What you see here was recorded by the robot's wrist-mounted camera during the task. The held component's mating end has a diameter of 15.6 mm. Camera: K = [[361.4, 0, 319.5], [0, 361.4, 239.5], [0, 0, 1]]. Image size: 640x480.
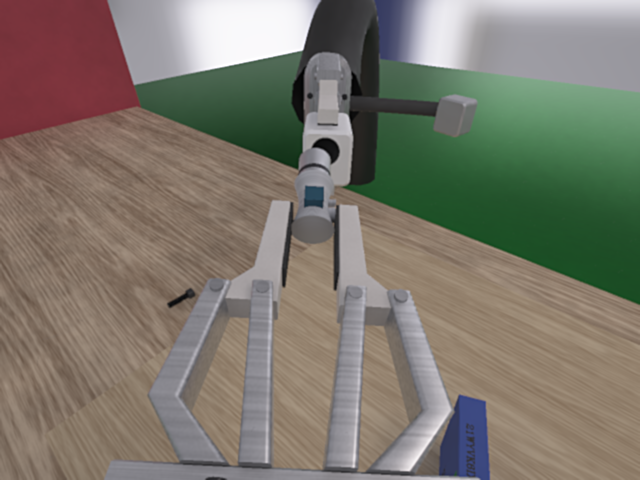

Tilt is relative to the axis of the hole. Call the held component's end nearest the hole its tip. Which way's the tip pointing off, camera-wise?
Toward the camera.
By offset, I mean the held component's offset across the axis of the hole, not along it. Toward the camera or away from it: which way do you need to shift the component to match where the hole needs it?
Away
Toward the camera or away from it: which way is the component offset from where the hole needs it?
Toward
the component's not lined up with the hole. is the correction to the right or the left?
to the right
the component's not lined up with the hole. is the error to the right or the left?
to the left
